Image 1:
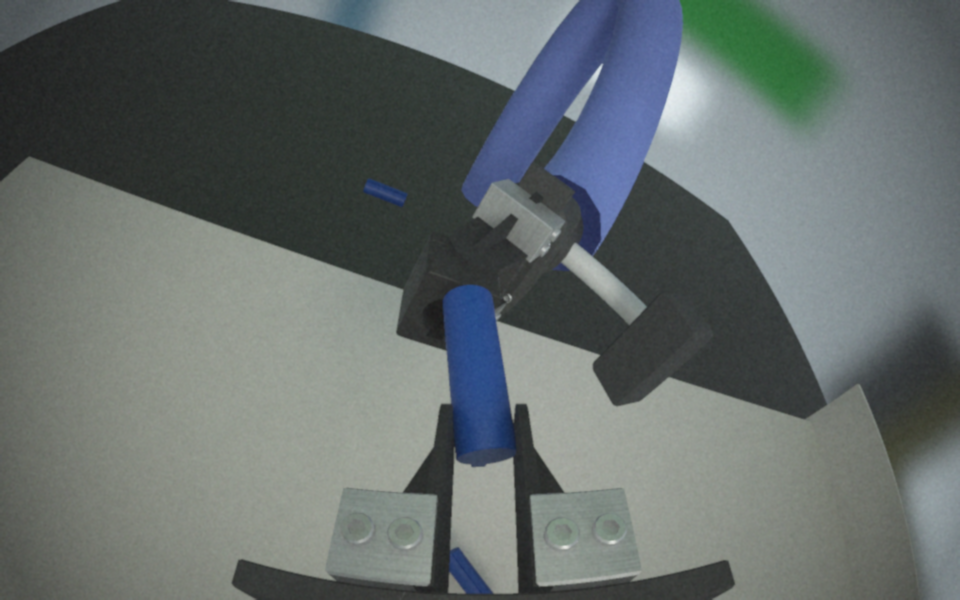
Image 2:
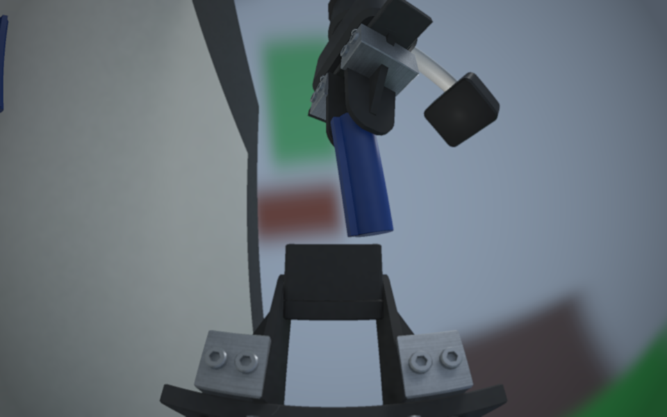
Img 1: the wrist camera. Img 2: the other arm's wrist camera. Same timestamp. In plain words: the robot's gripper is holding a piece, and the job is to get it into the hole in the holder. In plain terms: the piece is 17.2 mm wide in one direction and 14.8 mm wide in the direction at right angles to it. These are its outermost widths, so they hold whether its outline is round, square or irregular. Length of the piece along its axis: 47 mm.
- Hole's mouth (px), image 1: [446, 318]
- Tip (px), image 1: [467, 300]
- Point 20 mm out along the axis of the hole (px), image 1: [444, 364]
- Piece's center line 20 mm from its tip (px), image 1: [474, 358]
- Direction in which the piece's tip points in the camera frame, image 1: [-0.11, -0.78, 0.61]
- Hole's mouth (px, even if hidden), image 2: [333, 251]
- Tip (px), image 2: [374, 234]
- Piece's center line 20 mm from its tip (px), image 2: [365, 182]
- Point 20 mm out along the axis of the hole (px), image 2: [333, 200]
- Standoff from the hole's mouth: 6.4 mm
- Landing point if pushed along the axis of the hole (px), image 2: [374, 251]
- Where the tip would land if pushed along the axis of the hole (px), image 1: [467, 287]
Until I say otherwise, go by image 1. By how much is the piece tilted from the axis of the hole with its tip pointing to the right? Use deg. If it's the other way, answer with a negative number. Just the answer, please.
-4.9
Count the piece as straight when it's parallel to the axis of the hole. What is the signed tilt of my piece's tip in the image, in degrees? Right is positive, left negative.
-4.9°
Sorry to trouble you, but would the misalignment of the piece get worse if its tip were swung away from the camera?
No
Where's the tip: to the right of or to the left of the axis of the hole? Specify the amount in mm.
6.6 mm right
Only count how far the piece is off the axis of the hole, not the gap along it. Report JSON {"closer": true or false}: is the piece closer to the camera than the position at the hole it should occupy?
{"closer": true}
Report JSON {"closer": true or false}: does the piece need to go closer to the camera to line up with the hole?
{"closer": false}
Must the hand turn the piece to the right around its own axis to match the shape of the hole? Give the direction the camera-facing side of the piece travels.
Yes
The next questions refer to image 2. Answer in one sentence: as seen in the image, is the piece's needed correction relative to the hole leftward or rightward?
Its needed correction is leftward.
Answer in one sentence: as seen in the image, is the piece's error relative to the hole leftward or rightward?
Its error is rightward.
